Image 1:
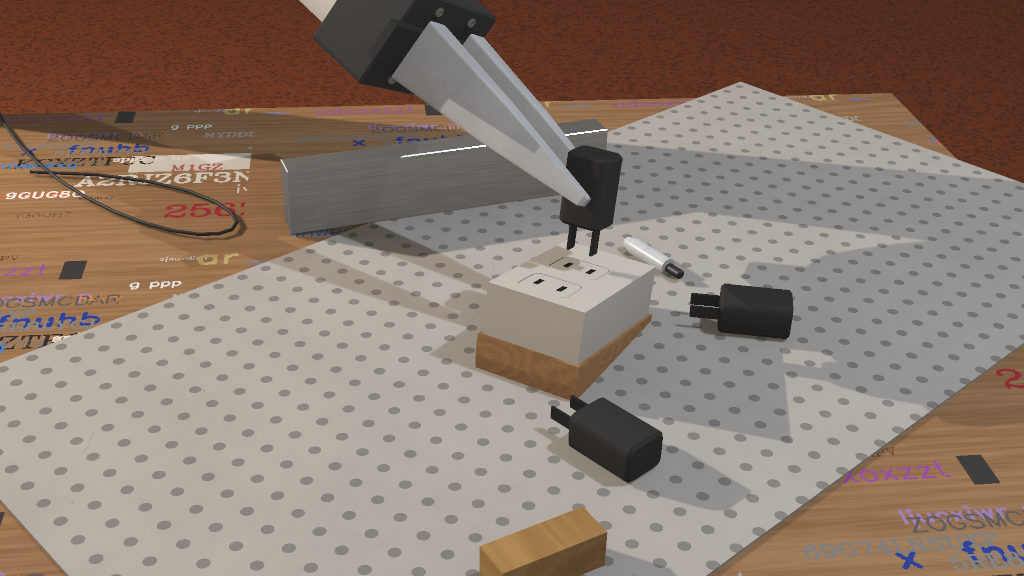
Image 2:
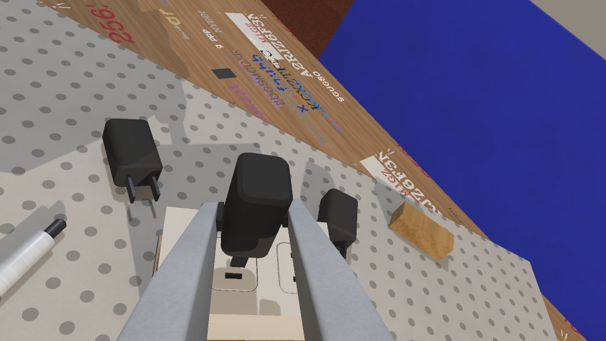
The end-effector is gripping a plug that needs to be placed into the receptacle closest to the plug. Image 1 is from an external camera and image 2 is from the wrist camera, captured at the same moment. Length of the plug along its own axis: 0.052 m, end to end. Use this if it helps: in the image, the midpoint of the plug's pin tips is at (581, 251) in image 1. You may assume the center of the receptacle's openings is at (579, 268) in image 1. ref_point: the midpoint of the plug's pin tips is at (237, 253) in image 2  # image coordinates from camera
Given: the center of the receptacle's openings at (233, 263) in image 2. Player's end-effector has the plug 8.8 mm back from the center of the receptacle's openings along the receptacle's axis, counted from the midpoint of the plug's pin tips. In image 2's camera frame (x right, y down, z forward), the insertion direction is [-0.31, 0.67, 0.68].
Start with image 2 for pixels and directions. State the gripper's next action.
It's lined up and straight, so push it straight in.
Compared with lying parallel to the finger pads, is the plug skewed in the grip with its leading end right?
No
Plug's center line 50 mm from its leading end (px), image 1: (595, 155)
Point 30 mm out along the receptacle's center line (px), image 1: (587, 211)
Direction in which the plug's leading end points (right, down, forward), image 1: [-0.11, 0.92, 0.36]
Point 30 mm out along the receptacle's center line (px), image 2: (248, 224)
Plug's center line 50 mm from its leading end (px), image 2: (264, 178)
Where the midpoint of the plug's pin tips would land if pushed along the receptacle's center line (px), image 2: (233, 263)
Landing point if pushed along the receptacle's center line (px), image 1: (579, 268)
